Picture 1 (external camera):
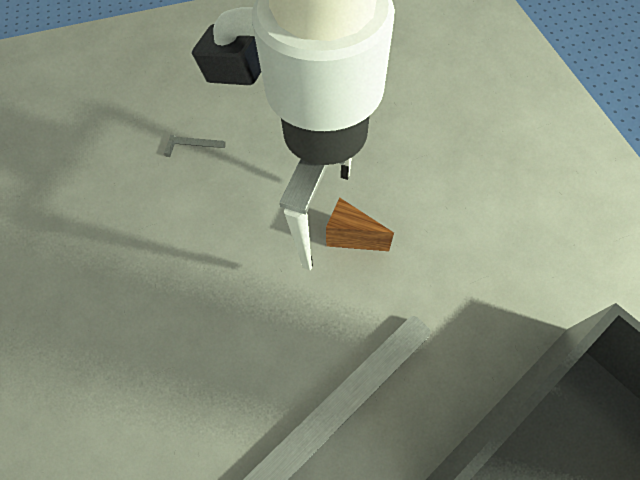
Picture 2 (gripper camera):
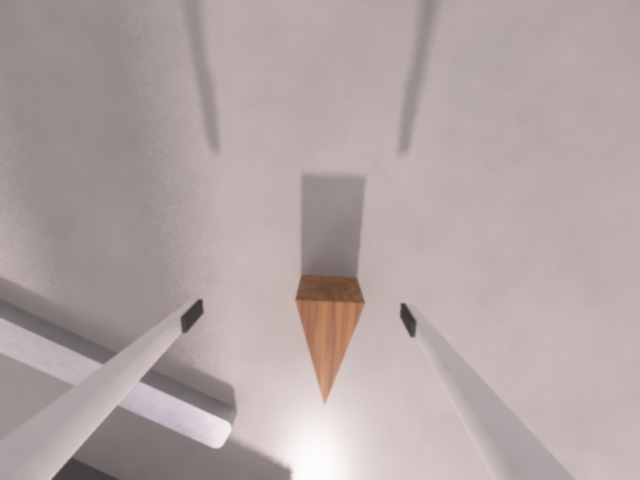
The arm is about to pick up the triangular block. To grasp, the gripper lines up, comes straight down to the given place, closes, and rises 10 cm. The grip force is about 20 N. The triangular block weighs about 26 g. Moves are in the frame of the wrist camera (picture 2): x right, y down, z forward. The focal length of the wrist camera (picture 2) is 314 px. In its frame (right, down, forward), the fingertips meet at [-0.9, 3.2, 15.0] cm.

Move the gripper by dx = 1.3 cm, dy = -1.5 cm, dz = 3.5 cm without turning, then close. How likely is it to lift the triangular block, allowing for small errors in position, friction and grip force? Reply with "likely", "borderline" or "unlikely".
unlikely

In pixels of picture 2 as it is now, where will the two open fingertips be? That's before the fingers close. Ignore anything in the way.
[248, 268] and [407, 271]

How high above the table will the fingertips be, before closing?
1.2 cm

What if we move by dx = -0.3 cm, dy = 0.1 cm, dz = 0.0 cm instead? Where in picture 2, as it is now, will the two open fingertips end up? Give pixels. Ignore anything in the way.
[196, 308] and [392, 311]

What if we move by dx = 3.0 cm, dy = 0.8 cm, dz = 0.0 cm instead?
[266, 323] and [463, 326]

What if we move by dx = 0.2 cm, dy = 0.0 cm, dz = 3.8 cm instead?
[230, 292] and [387, 295]

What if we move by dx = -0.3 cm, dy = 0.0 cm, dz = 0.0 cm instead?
[198, 306] and [394, 309]

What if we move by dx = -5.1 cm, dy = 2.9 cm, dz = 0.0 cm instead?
[97, 366] and [292, 370]

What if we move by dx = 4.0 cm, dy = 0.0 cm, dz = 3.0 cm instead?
[293, 295] and [457, 298]
